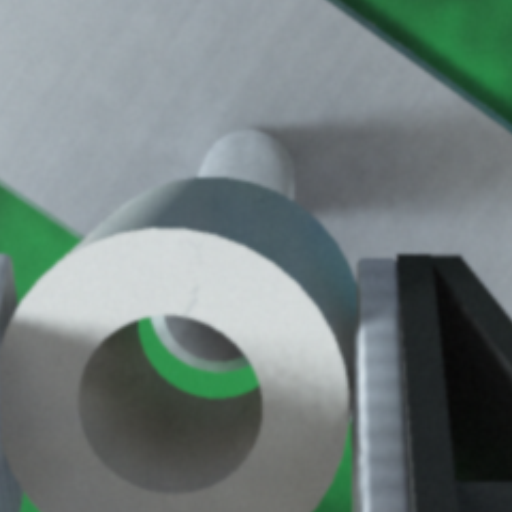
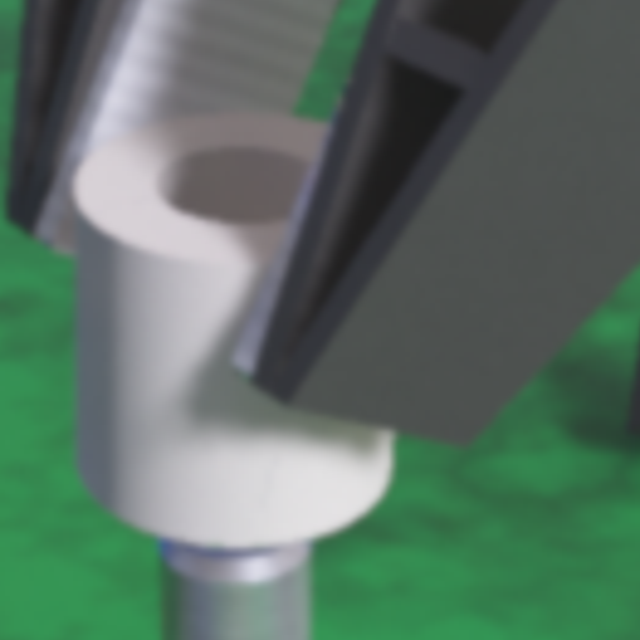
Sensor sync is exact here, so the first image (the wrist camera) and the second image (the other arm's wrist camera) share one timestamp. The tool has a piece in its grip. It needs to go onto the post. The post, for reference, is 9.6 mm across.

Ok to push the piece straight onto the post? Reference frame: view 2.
Not yet. Tilt the piece's tail end 2° left and 4° away from the camera, pivoting on its leading end. Then push it straight on.
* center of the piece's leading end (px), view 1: [214, 323]
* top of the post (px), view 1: [218, 307]
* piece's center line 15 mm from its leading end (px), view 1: [181, 384]
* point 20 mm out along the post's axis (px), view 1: [200, 387]
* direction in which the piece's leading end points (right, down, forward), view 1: [0.08, -0.24, 0.97]
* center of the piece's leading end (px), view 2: [232, 462]
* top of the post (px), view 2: [233, 529]
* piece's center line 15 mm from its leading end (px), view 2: [239, 248]
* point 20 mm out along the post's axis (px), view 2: [230, 240]
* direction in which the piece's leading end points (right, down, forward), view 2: [0.04, 0.83, 0.56]
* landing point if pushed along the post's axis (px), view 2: [232, 529]
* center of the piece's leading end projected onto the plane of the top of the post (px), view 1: [218, 306]
